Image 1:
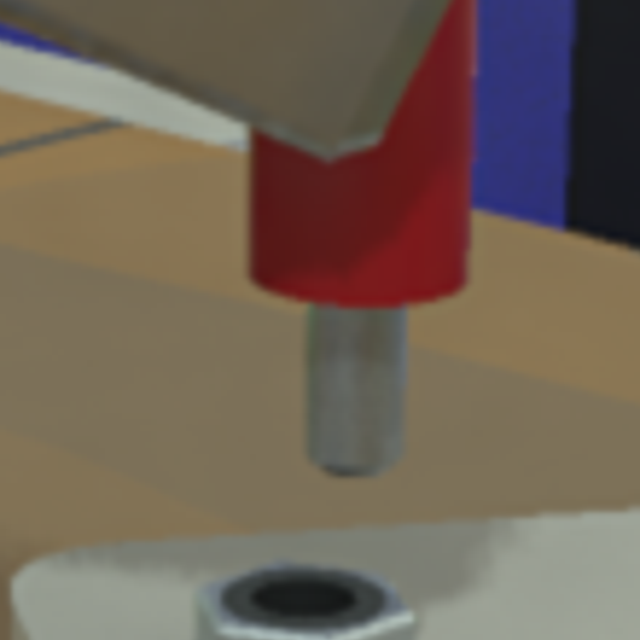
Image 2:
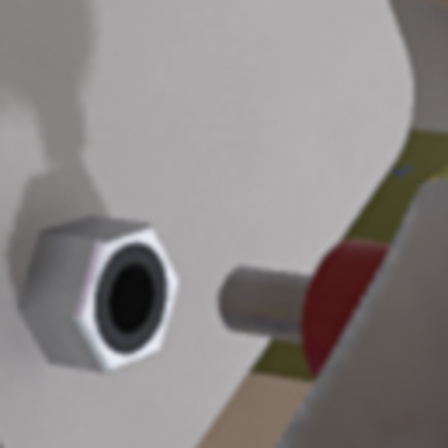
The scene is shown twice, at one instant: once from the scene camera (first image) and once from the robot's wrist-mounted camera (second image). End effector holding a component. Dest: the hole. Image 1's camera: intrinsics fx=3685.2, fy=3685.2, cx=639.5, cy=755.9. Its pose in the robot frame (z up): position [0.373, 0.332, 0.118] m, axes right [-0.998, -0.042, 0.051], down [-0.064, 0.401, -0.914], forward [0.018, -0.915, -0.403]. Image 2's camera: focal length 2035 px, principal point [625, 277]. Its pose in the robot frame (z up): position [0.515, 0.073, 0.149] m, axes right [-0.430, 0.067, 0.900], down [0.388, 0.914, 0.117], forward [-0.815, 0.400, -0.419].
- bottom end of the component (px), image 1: [354, 466]
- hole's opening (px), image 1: [304, 599]
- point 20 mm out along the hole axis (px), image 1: [309, 256]
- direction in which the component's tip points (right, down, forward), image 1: [-0.05, 0.91, 0.40]
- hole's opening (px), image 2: [131, 298]
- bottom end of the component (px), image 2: [231, 297]
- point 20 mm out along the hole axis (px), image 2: [335, 329]
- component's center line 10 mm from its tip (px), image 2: [333, 313]
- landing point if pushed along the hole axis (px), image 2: [151, 286]
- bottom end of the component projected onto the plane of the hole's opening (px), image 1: [351, 602]

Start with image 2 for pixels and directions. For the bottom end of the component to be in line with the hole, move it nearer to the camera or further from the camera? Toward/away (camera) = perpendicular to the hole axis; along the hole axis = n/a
nearer

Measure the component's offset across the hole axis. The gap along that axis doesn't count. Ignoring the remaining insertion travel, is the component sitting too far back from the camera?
Yes.

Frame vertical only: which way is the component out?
Toward the top

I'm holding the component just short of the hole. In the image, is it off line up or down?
up

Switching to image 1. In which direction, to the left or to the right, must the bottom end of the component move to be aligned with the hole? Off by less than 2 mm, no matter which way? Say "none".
left

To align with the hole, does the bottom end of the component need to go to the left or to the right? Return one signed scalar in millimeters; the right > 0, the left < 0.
-2.7
